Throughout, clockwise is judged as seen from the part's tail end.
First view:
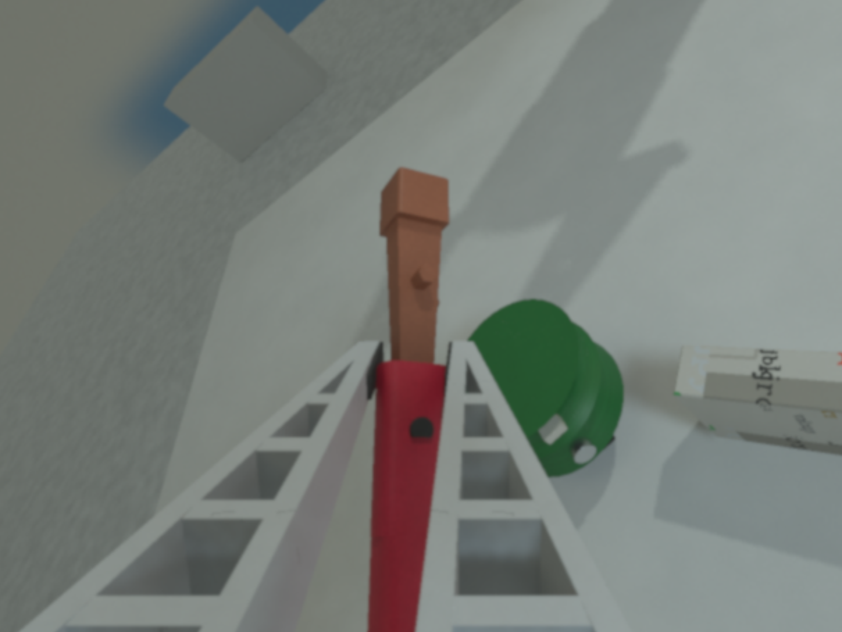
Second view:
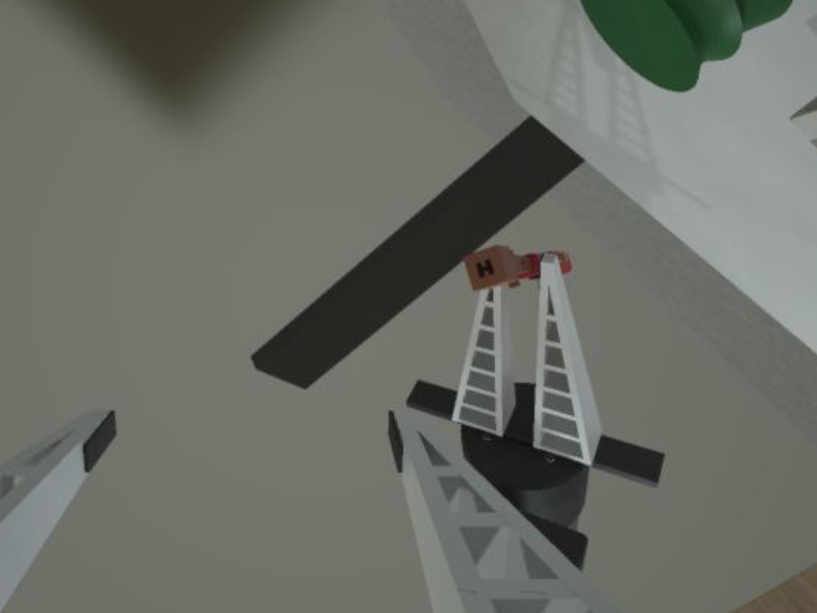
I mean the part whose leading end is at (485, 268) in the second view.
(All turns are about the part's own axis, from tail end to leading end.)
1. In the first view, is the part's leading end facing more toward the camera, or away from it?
away
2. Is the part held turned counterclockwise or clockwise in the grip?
clockwise
